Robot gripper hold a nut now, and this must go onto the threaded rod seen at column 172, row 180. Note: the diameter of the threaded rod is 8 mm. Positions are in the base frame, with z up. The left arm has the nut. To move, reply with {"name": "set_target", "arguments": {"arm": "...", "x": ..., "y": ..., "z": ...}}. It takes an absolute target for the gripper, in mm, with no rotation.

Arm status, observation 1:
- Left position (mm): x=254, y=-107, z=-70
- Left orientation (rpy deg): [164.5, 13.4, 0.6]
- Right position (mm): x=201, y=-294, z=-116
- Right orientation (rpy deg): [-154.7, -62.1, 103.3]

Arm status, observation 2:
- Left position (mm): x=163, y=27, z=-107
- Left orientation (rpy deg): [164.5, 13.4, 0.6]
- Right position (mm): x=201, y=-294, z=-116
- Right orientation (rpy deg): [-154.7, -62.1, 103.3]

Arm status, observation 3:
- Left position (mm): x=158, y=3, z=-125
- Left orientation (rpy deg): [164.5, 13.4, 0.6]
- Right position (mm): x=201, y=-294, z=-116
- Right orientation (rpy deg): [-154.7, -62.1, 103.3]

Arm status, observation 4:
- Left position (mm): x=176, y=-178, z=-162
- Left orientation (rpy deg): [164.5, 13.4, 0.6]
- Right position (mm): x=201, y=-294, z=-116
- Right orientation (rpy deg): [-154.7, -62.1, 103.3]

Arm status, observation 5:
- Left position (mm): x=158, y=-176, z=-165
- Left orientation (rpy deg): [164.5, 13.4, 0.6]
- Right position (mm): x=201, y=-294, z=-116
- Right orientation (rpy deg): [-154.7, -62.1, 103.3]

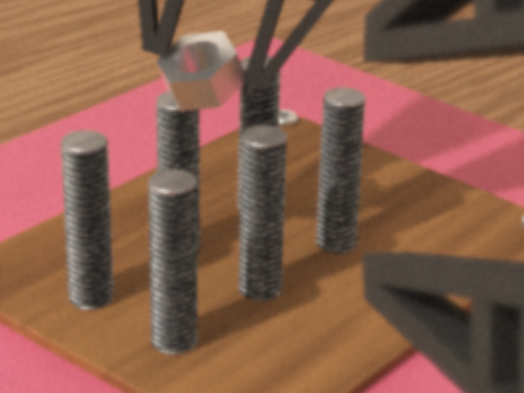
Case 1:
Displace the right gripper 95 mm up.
{"name": "set_target", "arguments": {"arm": "right", "x": 201, "y": -294, "z": -21}}
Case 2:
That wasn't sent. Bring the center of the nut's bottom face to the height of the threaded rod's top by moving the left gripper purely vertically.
{"name": "set_target", "arguments": {"arm": "left", "x": 158, "y": -176, "z": -168}}
